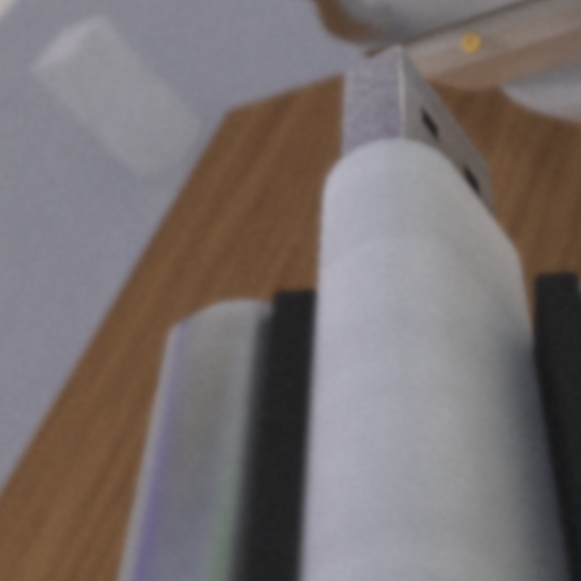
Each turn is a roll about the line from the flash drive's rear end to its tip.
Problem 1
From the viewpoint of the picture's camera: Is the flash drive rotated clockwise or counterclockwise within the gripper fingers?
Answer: Counterclockwise

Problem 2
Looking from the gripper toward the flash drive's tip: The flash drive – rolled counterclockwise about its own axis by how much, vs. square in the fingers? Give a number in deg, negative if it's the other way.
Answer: 29

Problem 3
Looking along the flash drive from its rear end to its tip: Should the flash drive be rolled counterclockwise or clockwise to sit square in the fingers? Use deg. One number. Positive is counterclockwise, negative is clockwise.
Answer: -29

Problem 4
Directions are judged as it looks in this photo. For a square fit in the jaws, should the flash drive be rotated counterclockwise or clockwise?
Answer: Clockwise
